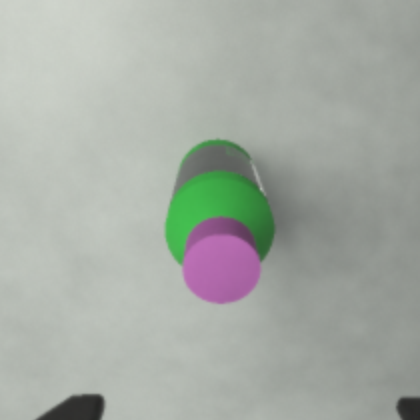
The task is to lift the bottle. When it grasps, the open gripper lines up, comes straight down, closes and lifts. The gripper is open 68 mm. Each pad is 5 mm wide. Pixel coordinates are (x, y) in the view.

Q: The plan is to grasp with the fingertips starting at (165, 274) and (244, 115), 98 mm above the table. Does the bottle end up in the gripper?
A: No
